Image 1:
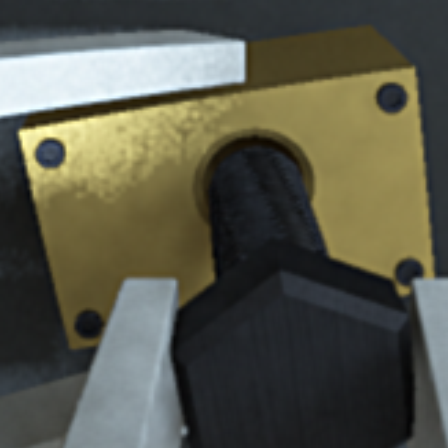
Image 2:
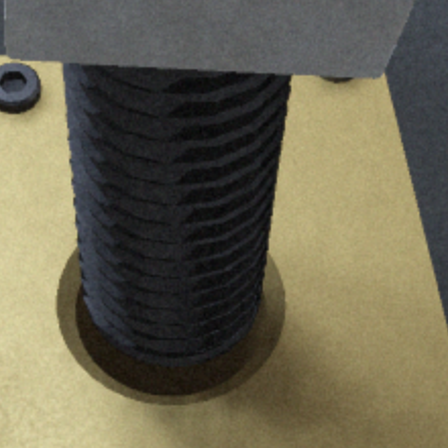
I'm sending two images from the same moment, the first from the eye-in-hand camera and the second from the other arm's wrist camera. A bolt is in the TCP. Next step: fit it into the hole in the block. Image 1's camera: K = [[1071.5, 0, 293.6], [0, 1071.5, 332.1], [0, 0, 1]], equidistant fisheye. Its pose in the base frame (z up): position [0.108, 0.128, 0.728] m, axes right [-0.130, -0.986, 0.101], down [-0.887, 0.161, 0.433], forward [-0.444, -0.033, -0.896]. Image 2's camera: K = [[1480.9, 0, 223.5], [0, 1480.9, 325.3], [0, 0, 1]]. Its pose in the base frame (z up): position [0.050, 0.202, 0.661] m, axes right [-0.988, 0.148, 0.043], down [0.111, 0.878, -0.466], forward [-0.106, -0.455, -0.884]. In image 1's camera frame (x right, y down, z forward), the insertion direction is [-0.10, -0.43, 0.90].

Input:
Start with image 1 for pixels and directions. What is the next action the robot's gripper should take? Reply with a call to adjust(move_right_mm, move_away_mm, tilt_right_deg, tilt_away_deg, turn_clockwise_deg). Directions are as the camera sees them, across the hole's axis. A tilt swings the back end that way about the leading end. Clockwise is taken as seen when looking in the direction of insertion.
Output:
adjust(-0.1, -0.1, 0, 0, 0)
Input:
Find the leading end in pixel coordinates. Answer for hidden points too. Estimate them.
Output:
[255, 191]
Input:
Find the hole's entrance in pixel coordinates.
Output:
[254, 187]
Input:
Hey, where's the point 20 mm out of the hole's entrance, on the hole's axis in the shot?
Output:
[261, 219]
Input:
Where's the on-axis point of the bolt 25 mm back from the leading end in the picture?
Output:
[264, 233]
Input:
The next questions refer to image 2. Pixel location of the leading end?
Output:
[172, 290]
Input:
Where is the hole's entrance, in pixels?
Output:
[171, 301]
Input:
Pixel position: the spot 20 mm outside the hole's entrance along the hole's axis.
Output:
[173, 203]
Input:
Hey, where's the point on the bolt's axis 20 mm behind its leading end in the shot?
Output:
[174, 190]
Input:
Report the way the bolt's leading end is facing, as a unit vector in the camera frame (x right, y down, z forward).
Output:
[-0.04, 0.46, 0.88]
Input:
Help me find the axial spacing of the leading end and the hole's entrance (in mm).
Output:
2.2 mm
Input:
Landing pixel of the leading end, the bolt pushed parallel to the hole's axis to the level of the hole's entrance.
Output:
[172, 299]
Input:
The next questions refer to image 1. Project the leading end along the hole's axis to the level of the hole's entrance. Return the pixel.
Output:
[254, 187]
